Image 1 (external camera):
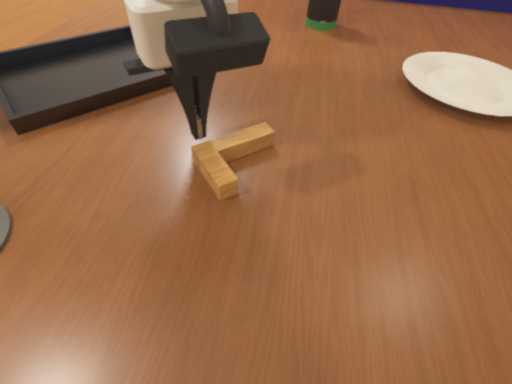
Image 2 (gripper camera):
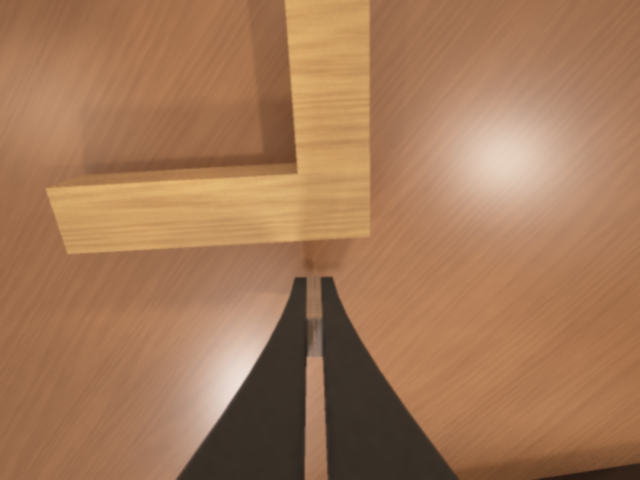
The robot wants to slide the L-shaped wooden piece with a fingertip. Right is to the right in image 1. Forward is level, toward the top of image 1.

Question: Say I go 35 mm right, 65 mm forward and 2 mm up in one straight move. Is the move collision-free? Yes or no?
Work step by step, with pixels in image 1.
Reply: Path of the gripper's tip: (198, 135) to (232, 104)
Height above the table: 10 mm to 12 mm
Nothing is in the way.
Answer: Yes
